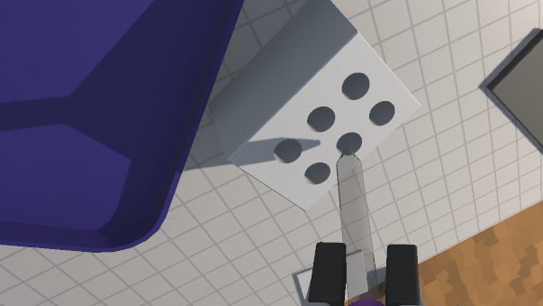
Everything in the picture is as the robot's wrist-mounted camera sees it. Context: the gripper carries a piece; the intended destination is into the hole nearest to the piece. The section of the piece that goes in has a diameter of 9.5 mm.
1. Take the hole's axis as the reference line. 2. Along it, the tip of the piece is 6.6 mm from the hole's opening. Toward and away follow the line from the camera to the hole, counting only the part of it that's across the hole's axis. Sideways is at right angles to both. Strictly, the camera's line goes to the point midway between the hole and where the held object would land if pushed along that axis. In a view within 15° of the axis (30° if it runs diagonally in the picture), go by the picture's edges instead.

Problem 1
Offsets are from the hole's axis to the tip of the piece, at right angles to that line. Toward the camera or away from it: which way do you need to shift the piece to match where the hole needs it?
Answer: Away

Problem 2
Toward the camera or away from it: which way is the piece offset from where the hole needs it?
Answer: Toward

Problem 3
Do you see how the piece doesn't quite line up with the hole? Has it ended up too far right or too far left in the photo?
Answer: It's ended up too far left.

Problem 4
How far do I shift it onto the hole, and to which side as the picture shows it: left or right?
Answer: 1.9 mm to the right

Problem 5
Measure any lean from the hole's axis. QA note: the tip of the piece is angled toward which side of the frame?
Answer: Right

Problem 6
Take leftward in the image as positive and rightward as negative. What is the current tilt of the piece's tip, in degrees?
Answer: -17°
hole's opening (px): [349, 144]
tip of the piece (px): [347, 150]
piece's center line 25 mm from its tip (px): [352, 197]
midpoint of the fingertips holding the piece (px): [366, 260]
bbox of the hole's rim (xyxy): [336, 132, 362, 155]
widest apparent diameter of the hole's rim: 28 px
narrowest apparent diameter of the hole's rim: 21 px
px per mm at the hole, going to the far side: 2.0
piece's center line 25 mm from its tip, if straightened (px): [372, 190]
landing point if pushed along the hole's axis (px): [341, 140]
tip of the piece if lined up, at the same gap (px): [355, 153]
